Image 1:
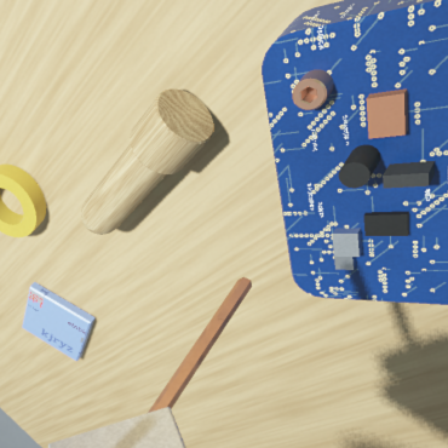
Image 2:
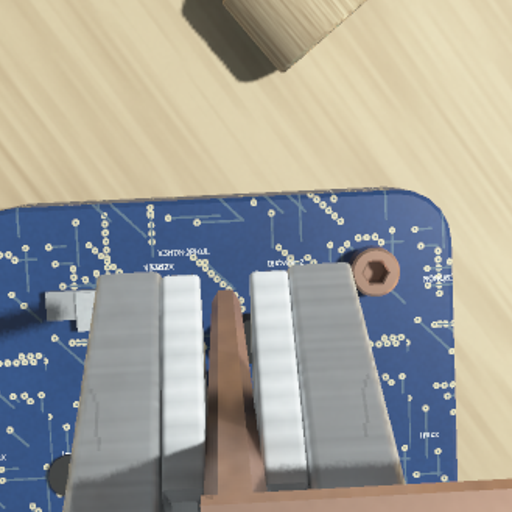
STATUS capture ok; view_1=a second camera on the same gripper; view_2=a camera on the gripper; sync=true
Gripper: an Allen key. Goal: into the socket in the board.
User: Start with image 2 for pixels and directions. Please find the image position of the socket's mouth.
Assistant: (375, 272)

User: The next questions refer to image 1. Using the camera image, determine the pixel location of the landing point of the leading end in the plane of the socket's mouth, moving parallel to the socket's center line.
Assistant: (310, 185)

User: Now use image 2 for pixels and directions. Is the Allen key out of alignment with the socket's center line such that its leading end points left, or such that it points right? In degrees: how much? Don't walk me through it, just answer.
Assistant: 0°

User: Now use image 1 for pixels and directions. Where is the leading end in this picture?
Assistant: (245, 282)

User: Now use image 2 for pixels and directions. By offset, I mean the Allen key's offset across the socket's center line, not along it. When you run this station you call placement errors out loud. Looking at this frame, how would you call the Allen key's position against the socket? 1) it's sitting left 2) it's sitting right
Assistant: 1

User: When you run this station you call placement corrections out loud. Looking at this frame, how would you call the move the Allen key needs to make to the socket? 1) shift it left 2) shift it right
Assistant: 2

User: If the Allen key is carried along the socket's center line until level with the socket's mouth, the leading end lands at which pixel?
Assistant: (224, 267)

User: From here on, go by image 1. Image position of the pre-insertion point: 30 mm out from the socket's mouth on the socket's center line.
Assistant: (255, 164)

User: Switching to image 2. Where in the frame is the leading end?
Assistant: (225, 301)

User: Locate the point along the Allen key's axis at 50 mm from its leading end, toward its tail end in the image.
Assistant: (230, 392)

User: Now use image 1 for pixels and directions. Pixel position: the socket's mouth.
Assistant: (308, 95)

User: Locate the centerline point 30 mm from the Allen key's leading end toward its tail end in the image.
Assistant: (182, 376)

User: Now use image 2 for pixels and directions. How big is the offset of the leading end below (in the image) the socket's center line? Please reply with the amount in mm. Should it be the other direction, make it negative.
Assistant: -0.9

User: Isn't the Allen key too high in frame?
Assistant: Yes

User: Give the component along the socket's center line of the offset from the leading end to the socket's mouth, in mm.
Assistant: 39.3 mm

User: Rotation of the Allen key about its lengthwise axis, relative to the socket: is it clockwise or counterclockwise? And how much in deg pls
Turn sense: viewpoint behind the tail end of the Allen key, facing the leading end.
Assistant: 0°
